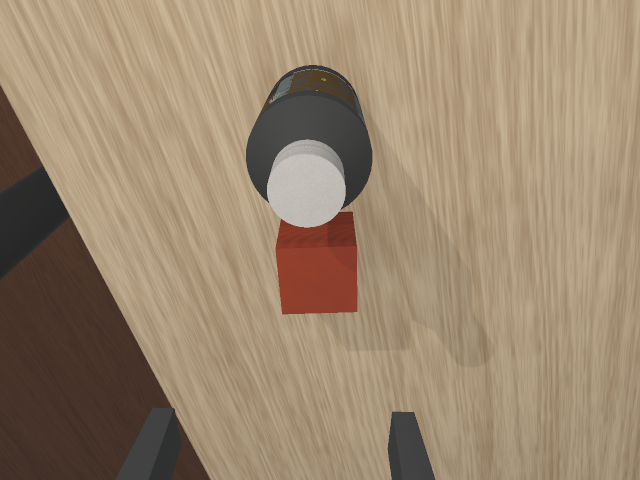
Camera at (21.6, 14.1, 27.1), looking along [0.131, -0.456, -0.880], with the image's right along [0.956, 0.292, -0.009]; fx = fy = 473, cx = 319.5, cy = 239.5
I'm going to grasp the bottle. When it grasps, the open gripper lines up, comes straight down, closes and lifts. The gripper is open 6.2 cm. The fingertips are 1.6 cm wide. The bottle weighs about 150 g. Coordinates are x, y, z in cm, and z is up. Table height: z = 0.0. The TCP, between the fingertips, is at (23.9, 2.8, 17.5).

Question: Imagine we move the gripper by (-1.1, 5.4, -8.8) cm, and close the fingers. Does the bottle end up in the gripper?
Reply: Yes.
